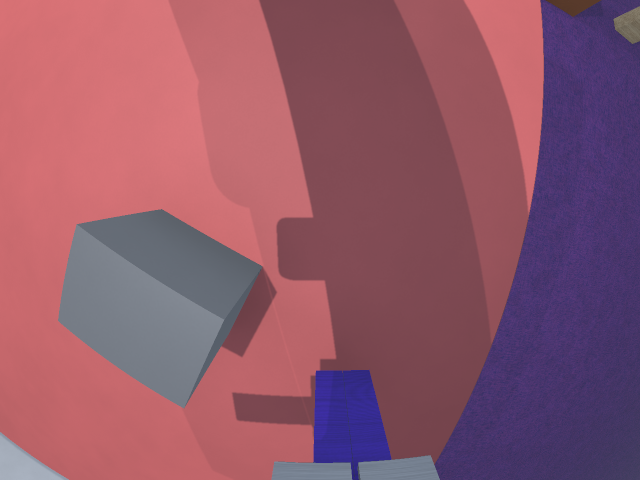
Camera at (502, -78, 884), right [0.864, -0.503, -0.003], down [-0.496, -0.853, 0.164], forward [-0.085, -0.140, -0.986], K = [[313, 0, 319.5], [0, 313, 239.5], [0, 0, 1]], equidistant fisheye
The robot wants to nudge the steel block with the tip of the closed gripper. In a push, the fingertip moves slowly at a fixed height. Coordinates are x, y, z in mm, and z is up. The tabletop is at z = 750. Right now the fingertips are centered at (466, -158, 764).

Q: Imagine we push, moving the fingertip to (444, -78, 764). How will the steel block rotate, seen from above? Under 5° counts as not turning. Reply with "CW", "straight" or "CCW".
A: CCW
